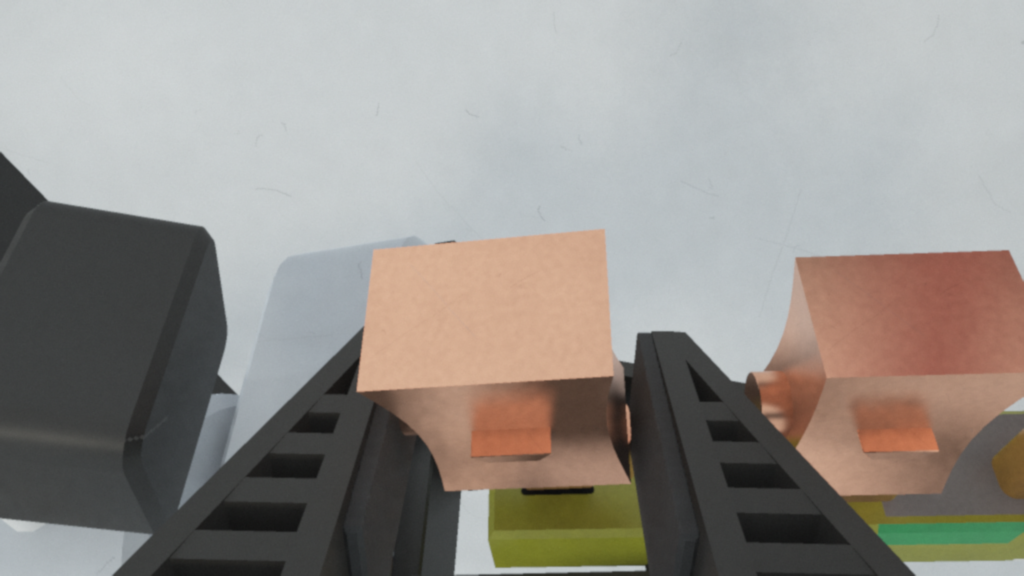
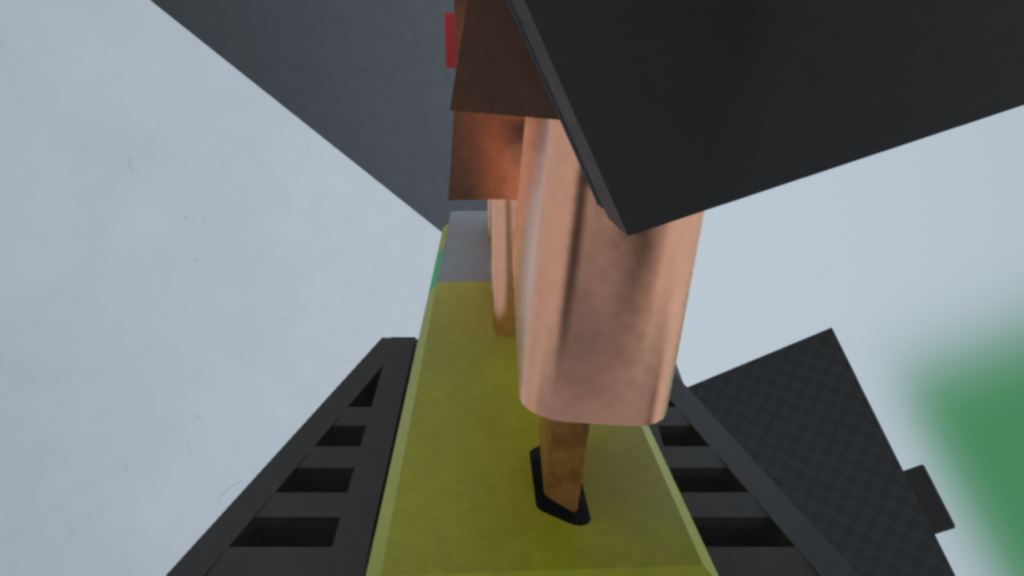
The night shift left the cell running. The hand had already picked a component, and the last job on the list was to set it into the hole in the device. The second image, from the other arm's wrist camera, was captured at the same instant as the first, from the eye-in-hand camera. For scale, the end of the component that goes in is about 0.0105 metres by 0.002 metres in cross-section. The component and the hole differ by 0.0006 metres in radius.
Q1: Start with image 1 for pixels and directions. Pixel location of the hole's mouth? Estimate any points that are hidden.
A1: (557, 485)

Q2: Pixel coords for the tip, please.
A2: (559, 482)

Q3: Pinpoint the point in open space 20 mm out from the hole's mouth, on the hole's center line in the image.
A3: (555, 430)

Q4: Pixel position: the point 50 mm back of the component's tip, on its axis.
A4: (501, 347)

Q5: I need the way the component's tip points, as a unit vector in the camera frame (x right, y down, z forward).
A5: [0.18, 0.50, 0.85]

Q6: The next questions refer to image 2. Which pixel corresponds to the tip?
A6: (555, 464)

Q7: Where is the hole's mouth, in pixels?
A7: (556, 476)

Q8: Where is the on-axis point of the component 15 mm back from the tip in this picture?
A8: (582, 256)

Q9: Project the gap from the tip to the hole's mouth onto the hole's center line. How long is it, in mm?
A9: 0.8 mm

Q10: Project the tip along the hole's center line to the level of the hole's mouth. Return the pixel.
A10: (555, 474)

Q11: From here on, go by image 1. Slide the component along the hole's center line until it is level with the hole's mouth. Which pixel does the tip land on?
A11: (559, 484)

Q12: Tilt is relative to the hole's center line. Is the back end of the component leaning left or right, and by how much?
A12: Left, 7°

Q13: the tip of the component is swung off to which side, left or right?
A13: right

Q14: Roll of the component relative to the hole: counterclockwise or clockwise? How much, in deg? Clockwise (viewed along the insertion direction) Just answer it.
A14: Clockwise, 1 degree

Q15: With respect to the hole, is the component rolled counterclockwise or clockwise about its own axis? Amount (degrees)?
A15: Clockwise, 1 degree

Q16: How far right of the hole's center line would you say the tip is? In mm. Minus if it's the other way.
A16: 0.3

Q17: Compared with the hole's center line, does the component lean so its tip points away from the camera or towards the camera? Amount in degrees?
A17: Away, 5 degrees

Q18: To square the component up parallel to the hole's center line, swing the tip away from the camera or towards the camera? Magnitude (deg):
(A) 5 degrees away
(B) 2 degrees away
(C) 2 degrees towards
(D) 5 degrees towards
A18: D

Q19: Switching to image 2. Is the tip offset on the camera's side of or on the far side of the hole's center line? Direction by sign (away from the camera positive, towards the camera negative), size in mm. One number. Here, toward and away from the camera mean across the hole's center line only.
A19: 0.3

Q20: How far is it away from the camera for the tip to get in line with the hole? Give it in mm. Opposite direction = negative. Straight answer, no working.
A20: -0.3

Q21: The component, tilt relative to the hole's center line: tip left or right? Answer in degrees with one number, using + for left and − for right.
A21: 6

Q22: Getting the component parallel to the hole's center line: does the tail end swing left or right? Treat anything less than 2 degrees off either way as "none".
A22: Left

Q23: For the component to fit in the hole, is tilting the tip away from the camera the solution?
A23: No

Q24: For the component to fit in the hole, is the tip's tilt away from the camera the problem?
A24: Yes
